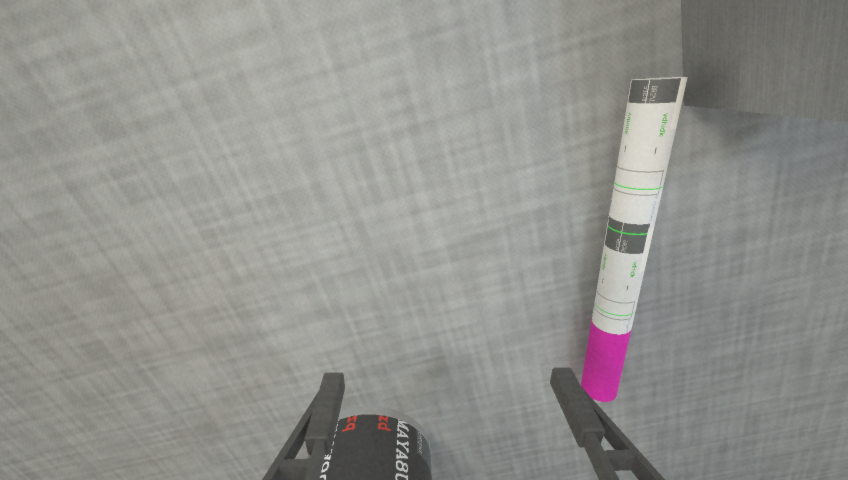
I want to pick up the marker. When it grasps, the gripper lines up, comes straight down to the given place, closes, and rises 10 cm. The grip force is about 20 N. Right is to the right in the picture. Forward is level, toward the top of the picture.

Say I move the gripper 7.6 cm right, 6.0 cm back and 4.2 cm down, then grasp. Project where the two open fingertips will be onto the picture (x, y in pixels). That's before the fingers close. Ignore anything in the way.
[524, 402] and [653, 399]

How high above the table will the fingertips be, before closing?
1.0 cm

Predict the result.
The fingers miss it, and close on air.

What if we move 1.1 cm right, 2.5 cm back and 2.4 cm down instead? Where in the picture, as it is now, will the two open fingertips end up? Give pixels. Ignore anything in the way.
[388, 379] and [548, 376]

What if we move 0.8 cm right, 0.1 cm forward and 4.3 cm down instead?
[380, 298] and [533, 296]

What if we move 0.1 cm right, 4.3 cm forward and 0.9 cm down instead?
[342, 243] and [565, 240]

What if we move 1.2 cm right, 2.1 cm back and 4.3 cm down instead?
[392, 342] and [536, 339]
